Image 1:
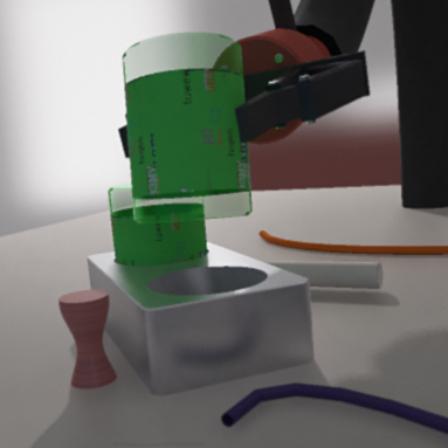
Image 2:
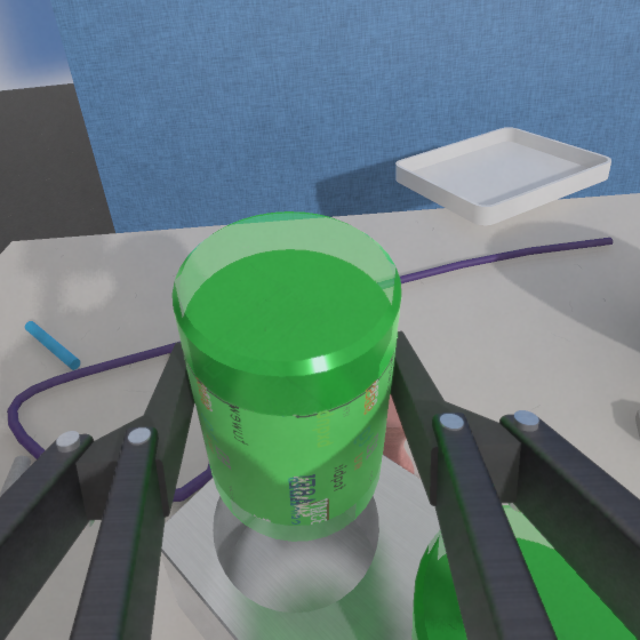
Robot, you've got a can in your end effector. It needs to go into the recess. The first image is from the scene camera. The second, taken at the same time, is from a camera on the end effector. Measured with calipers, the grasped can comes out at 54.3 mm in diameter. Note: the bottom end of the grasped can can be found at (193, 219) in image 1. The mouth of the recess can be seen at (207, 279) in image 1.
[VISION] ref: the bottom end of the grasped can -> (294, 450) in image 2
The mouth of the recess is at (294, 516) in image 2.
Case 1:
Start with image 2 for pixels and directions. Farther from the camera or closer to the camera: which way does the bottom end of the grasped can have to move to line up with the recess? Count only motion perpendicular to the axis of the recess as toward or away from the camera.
Closer
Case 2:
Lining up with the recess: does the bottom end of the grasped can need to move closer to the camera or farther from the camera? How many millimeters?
Closer, 3 mm
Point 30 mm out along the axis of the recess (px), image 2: (286, 458)
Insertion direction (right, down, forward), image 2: [0.11, 0.89, 0.45]
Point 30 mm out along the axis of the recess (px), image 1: (201, 216)
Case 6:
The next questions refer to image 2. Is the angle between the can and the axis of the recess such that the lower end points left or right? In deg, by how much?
Left, 2 degrees
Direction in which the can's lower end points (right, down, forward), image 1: [0.07, 1.00, 0.03]
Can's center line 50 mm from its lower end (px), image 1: (185, 110)
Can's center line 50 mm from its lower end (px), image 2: (289, 348)
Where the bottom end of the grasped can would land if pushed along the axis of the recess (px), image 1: (198, 280)
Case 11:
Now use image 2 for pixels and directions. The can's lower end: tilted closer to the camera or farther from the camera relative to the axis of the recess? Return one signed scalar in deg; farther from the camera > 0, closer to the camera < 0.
+8
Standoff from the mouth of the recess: 29 mm
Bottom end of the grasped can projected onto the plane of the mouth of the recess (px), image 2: (302, 506)
